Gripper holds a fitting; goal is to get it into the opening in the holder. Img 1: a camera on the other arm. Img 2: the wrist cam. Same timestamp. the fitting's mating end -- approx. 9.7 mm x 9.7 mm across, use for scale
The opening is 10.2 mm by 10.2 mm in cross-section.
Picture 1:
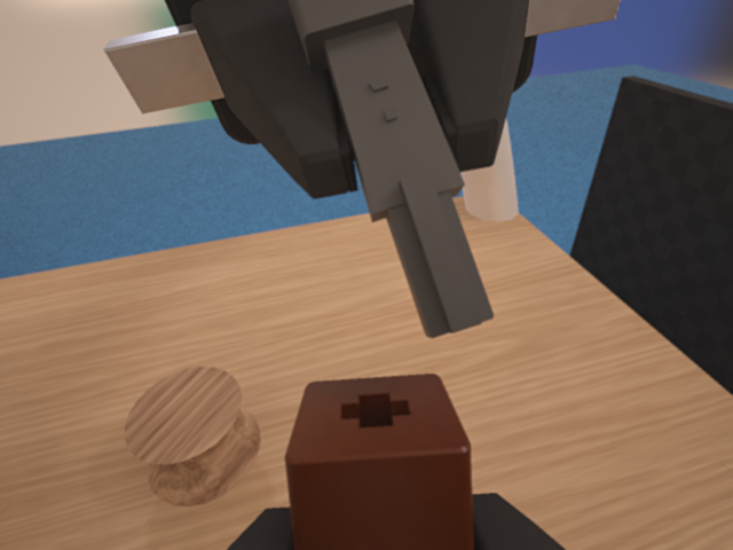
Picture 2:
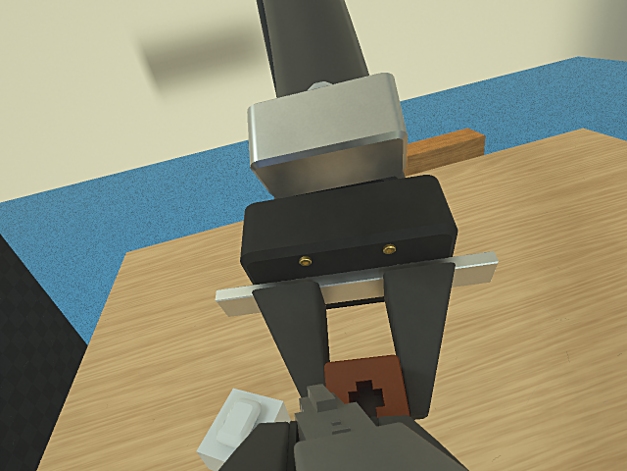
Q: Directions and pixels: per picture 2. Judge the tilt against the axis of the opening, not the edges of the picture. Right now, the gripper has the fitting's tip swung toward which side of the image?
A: Left
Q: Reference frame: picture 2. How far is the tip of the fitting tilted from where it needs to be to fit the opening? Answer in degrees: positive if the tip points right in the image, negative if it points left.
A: -15°
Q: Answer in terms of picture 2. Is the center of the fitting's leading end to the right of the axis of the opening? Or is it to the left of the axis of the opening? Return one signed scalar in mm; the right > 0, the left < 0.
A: -13.2
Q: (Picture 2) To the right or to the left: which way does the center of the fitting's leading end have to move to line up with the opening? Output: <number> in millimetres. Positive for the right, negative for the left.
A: 13.2
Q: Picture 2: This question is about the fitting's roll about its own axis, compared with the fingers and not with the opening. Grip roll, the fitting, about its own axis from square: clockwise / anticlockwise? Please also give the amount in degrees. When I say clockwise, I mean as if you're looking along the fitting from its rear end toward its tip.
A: anticlockwise, 5 degrees
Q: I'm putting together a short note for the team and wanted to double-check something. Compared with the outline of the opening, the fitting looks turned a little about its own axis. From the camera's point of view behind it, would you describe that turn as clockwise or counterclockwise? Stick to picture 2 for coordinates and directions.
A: Counterclockwise
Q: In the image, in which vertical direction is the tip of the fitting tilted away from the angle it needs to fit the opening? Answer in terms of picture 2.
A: Up
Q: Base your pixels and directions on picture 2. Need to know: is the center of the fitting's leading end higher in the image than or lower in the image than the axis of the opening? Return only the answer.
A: lower
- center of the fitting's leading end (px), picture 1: x=459, y=328
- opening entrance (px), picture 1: x=374, y=408
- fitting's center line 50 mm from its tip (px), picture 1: x=356, y=28
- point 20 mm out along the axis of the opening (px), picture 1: x=366, y=278
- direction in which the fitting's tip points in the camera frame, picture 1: [0.31, 0.95, -0.10]
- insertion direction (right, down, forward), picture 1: [0.07, 0.98, 0.17]
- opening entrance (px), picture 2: x=366, y=399
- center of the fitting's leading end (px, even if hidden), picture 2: x=316, y=403
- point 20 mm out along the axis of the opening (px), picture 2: x=363, y=392
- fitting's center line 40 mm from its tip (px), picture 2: x=345, y=450
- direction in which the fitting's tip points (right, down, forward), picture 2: [-0.11, 0.25, 0.96]
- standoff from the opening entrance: 11.4 mm
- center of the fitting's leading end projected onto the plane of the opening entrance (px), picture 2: x=322, y=406
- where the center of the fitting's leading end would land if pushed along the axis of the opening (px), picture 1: x=461, y=400
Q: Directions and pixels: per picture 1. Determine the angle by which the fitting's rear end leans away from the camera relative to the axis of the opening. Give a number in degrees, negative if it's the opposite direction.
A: 14
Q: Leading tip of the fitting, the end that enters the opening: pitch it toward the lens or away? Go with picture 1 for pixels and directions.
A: Away
